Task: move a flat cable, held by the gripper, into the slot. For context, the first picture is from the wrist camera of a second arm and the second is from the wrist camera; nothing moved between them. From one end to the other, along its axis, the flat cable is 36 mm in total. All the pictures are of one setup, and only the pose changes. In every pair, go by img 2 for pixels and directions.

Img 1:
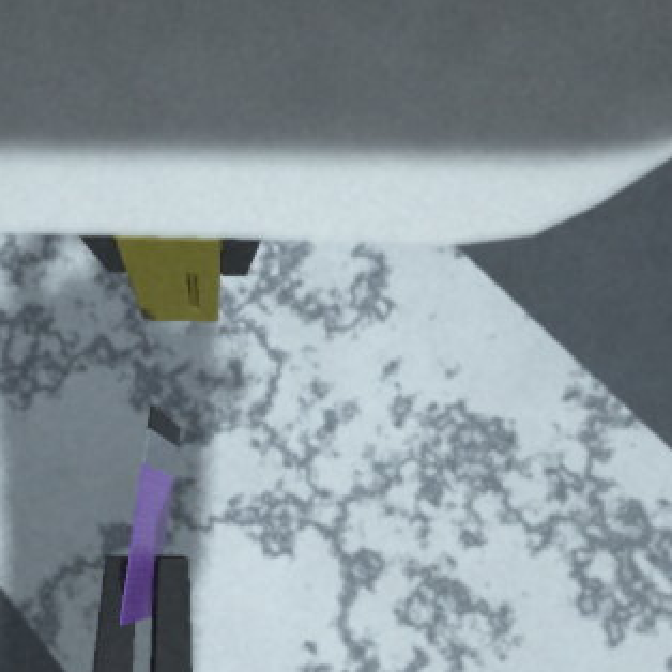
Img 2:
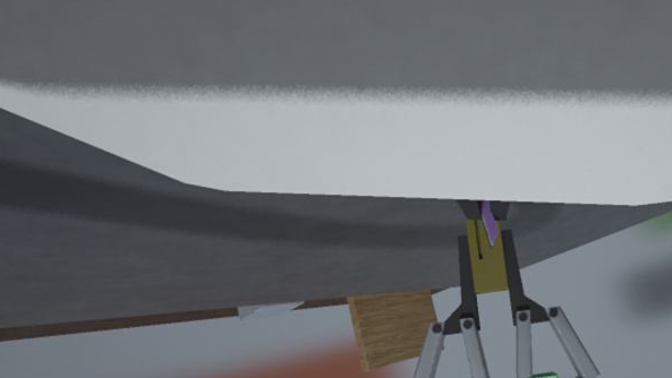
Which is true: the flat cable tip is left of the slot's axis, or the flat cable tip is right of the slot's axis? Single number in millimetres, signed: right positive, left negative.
4.1
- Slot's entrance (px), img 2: (478, 236)

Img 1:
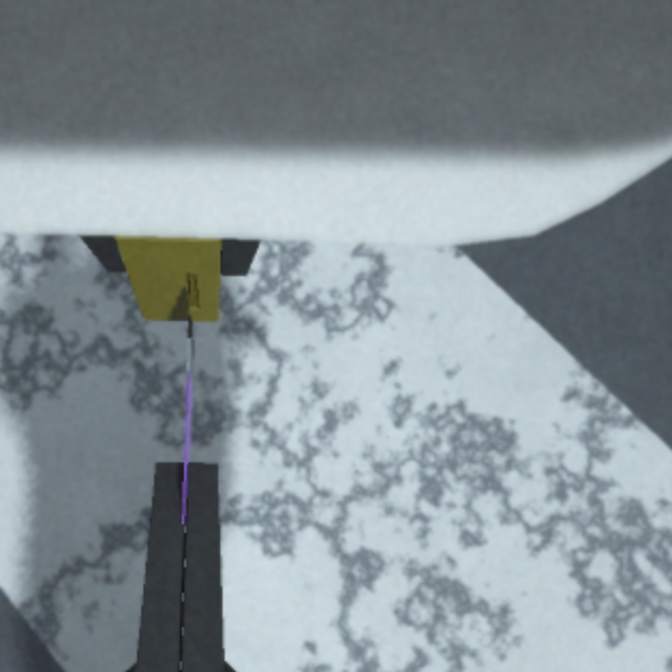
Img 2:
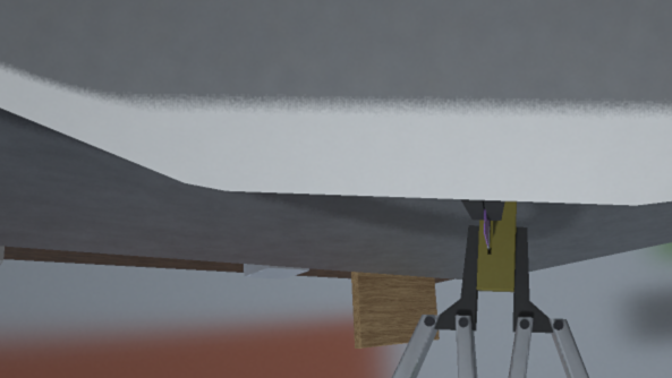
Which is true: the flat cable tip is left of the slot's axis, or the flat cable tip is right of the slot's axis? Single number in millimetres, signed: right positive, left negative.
0.0
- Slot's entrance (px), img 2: (490, 229)

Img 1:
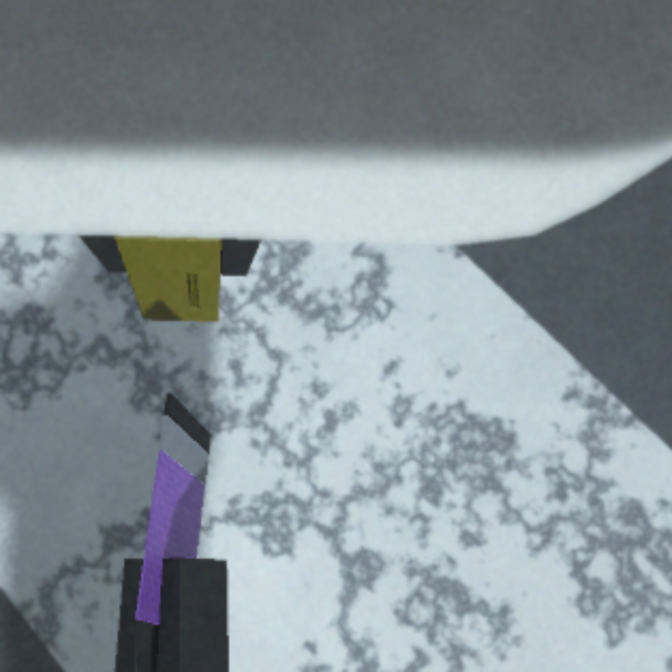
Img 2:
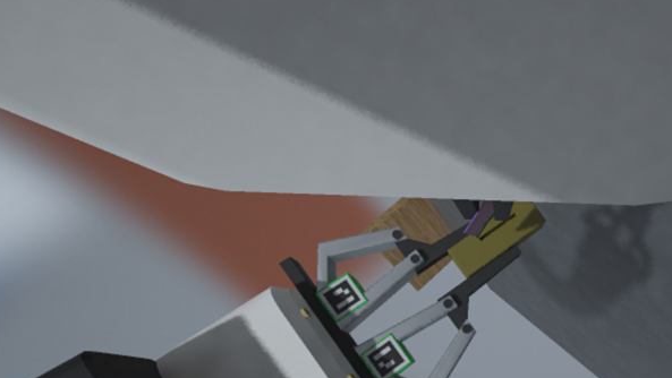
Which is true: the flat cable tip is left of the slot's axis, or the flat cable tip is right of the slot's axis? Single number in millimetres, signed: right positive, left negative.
-4.0
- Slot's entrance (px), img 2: (498, 226)

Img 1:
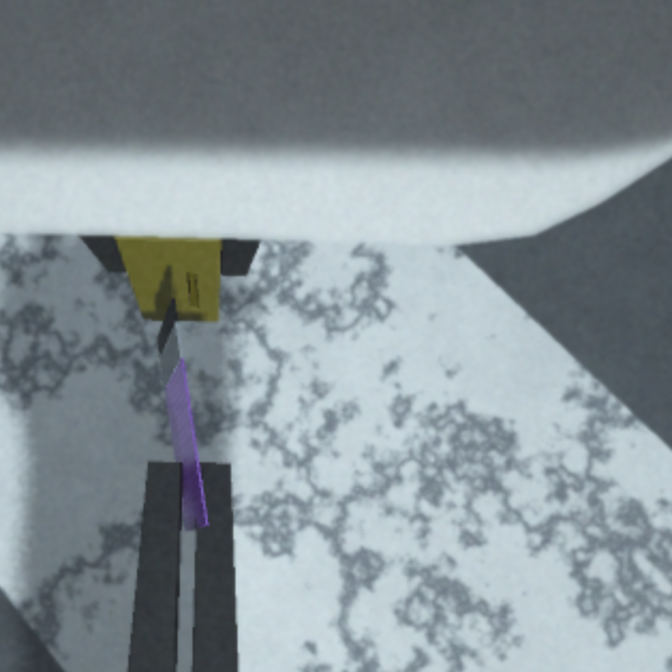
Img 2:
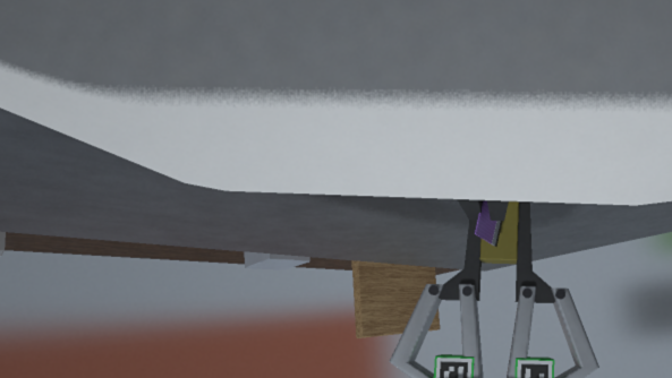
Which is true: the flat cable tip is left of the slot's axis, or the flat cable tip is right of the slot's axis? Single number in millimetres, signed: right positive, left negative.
3.8
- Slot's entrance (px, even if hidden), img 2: (493, 200)

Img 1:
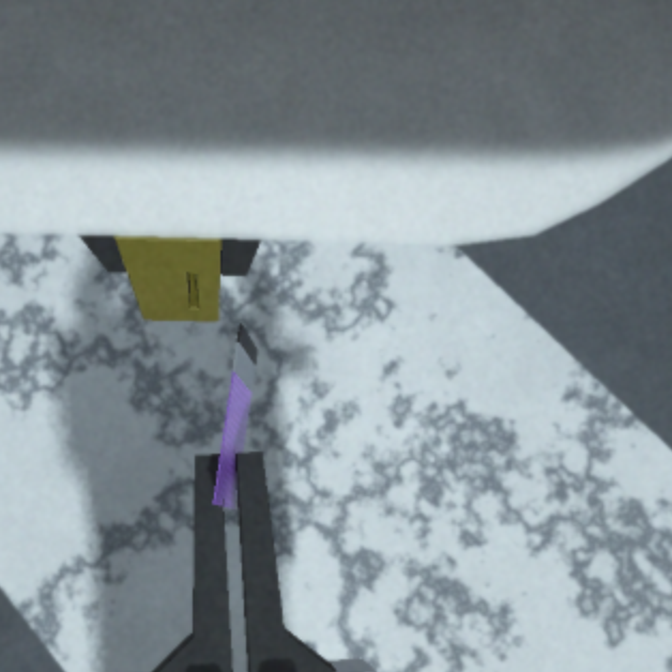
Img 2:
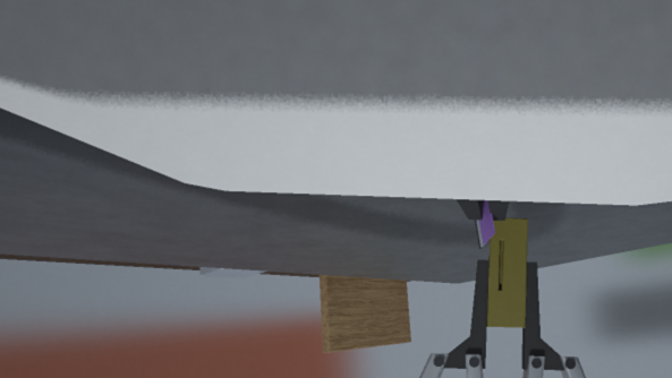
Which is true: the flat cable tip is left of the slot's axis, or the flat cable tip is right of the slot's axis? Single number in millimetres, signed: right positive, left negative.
-11.3
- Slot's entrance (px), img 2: (501, 264)

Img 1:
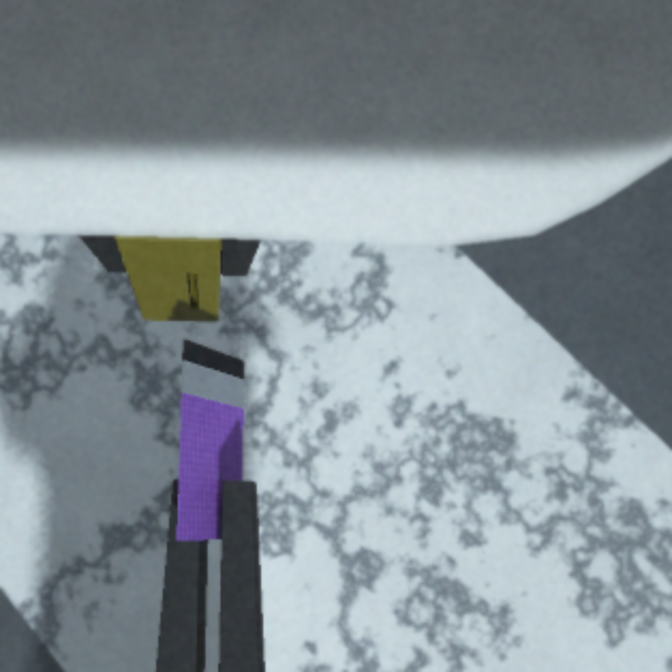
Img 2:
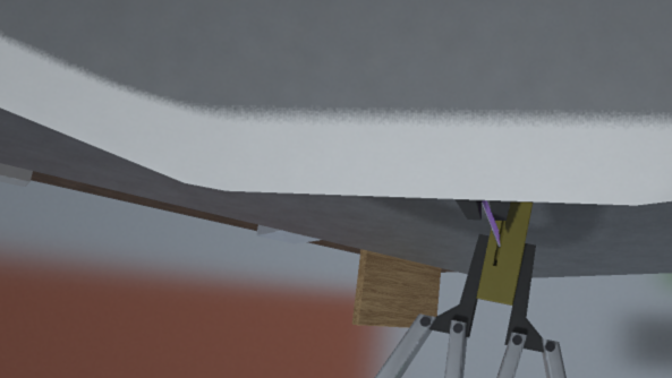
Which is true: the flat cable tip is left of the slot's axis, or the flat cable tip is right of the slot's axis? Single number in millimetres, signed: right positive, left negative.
-3.8
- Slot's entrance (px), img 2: (499, 241)
